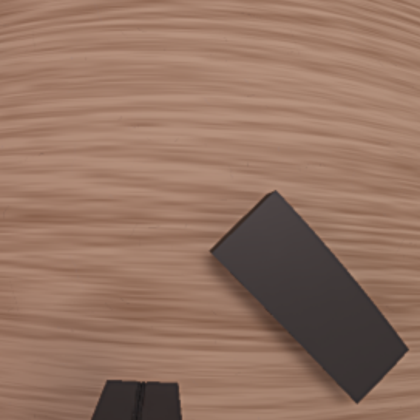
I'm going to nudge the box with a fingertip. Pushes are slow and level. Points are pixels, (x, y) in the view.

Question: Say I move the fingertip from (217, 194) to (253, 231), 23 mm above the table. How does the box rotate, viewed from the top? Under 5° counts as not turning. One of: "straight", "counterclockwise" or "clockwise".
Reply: straight
